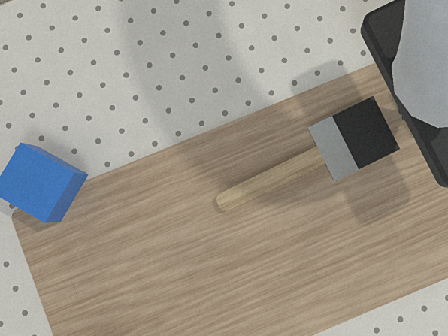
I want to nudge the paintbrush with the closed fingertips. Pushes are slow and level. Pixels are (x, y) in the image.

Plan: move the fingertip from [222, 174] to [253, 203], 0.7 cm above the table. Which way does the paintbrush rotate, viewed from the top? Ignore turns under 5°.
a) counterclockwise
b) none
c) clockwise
a
